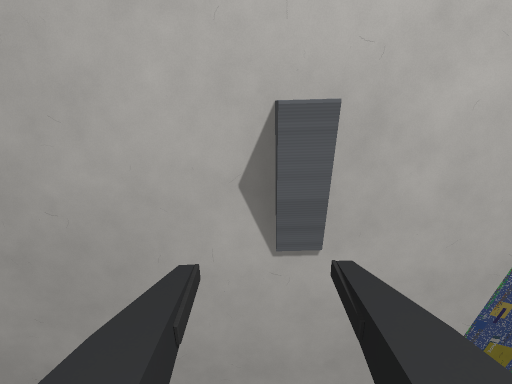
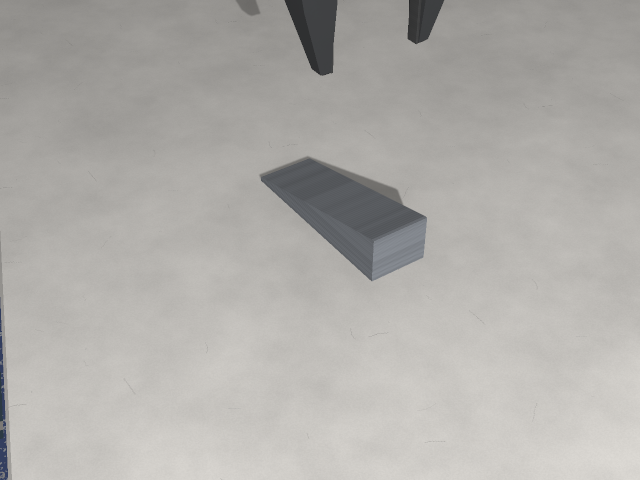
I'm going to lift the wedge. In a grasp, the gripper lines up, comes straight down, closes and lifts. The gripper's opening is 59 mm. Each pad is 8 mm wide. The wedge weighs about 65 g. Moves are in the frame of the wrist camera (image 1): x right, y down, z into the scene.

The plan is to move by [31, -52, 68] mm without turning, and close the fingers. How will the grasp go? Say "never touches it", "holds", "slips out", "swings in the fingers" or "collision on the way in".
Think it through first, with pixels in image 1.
Open fingertips: [264, 168] and [348, 166]
Their height above the table: 14 mm
Way in: clear.
The fingers overlap it by 6 mm from their tips.
Width at the pads: 37 mm
Once gripped, the pads press on it head-on.
Weight: about 65 g
Center of mass: [302, 163], 2 mm horizontally from the middle of where it's gripped
The pads can hold that.
Answer: holds

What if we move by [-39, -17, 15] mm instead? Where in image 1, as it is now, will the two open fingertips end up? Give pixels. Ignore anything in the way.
[129, 229] and [245, 226]

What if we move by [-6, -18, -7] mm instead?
[183, 234] and [321, 230]

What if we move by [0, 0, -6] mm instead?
[197, 275] and [334, 271]

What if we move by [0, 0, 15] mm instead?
[205, 263] and [322, 260]
